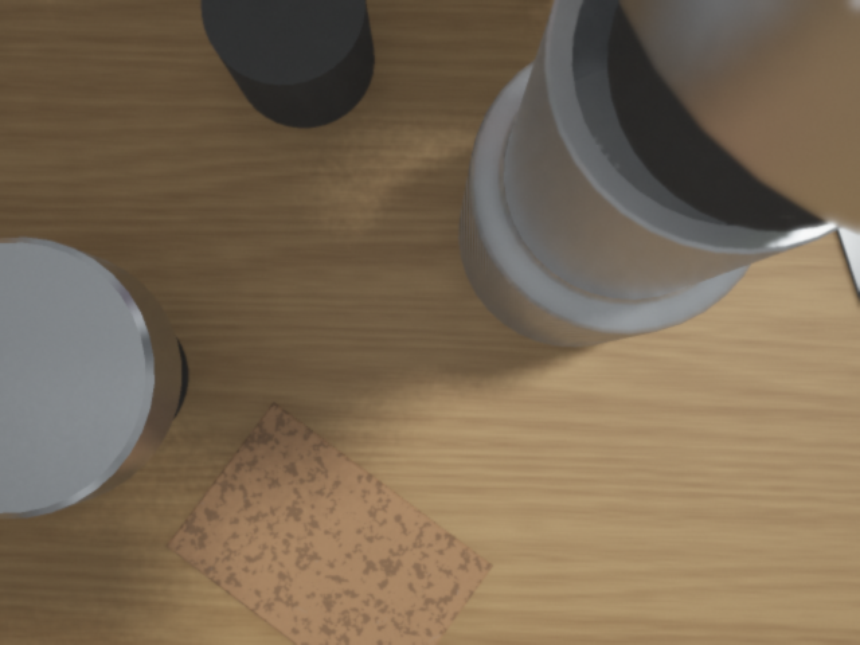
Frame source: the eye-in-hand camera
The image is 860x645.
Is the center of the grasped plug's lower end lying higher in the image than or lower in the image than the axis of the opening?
Lower
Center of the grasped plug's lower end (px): (776, 64)
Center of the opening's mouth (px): (740, 60)
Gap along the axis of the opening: 7.4 mm
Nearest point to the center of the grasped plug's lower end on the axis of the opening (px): (773, 26)
